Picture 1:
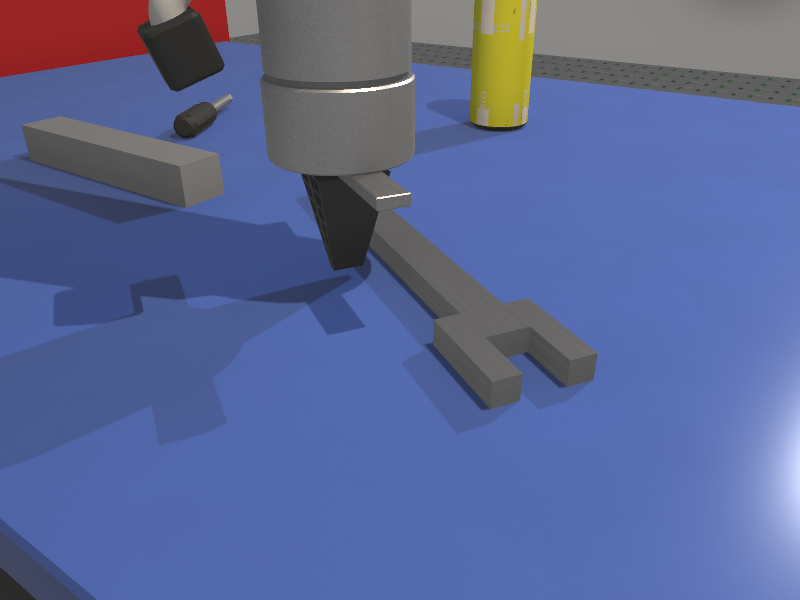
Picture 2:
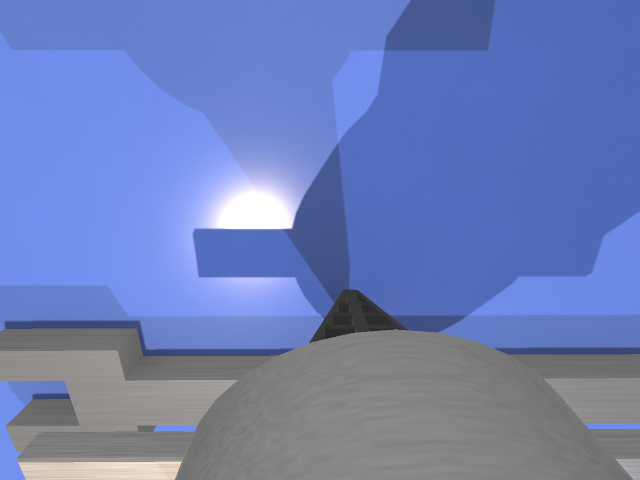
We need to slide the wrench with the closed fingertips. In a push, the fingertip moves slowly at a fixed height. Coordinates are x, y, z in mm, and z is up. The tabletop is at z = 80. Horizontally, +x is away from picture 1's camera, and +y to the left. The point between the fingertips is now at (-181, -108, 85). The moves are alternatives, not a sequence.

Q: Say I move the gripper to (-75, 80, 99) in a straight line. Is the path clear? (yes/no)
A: yes

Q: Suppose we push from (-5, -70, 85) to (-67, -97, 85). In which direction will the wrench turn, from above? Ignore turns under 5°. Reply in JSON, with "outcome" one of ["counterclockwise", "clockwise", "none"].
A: {"outcome": "none"}

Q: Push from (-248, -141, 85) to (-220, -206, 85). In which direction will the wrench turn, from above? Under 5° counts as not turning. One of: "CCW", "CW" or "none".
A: CCW

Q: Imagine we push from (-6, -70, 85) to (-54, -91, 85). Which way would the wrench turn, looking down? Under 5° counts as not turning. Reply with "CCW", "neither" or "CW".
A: neither

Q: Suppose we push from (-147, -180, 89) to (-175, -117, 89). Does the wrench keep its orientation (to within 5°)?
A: No

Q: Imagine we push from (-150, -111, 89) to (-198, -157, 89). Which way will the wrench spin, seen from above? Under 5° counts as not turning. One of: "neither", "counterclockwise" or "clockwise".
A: neither

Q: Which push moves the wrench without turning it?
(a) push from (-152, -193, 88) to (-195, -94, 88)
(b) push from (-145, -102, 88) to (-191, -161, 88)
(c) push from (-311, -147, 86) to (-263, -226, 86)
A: (b)

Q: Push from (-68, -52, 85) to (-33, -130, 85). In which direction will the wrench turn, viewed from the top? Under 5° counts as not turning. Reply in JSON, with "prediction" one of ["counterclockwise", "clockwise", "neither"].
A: {"prediction": "clockwise"}

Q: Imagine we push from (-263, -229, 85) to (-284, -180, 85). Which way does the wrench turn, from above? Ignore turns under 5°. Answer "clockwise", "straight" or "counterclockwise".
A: clockwise

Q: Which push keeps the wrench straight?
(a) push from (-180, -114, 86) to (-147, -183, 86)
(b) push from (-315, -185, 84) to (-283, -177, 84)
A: (b)

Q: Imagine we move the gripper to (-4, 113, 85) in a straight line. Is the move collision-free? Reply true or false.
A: false
